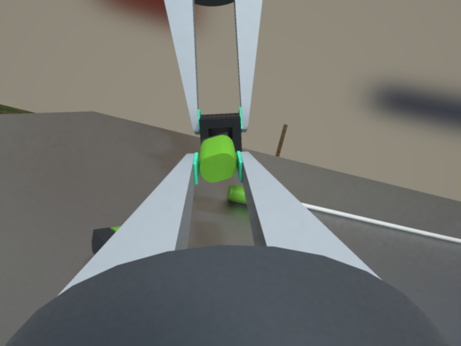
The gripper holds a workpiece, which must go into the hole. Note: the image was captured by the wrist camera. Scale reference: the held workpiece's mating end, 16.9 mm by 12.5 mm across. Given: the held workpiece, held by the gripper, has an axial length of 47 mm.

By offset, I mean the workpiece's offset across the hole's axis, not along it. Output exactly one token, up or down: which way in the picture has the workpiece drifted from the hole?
up
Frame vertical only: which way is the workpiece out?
Toward the top
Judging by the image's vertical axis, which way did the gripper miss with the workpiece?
Up
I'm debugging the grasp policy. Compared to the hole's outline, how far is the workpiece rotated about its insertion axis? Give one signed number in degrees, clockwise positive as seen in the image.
-13°
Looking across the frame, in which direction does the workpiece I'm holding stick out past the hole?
To the left.
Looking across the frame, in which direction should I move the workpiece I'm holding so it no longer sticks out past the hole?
To the right.
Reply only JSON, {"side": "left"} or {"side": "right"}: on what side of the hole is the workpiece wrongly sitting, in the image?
{"side": "left"}
